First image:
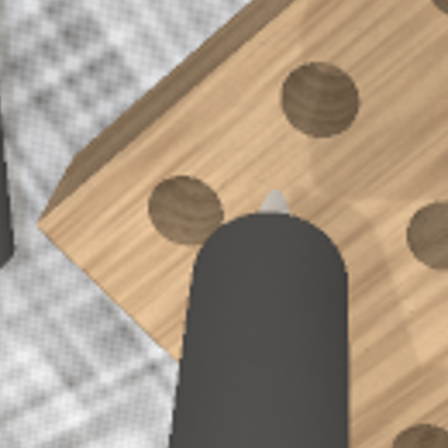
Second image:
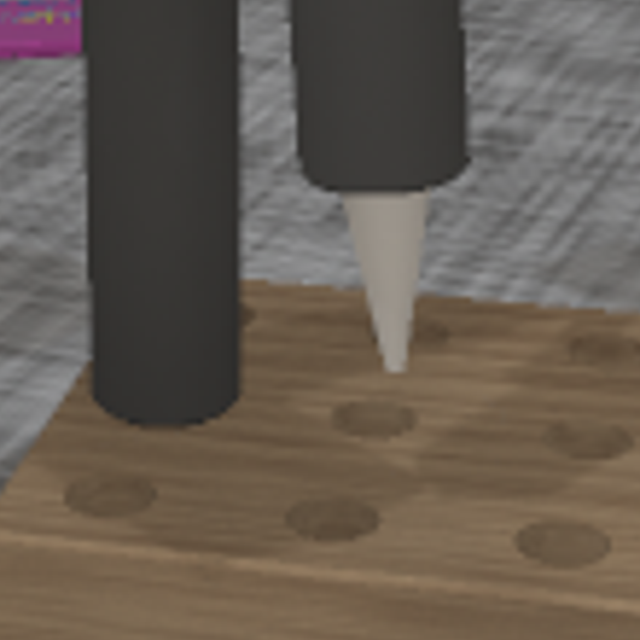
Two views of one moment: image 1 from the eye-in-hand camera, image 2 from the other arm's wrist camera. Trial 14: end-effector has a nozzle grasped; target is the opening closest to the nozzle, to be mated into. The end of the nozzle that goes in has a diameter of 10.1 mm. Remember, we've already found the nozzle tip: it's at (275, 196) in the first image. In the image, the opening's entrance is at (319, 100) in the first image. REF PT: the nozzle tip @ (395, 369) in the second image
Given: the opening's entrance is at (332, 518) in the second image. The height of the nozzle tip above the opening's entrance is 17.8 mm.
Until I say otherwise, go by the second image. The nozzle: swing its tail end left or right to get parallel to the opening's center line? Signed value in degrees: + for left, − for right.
-4
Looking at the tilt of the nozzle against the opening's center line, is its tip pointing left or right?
right
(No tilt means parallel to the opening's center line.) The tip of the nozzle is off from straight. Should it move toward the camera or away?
away
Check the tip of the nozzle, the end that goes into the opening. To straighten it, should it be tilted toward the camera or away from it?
Away from it
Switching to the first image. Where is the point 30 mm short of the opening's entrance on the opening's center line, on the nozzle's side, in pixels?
(289, 199)
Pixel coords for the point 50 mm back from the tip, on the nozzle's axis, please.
(262, 409)
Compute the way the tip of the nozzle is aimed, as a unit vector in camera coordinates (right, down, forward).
[-0.03, -0.58, 0.81]
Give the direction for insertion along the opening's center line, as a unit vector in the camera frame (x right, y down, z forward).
[0.08, -0.58, 0.81]
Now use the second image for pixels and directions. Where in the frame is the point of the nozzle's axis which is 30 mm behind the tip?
(380, 97)
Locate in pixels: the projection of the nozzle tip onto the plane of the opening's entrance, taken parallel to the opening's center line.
(392, 517)
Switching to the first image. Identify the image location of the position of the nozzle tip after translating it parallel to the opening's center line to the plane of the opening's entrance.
(294, 139)
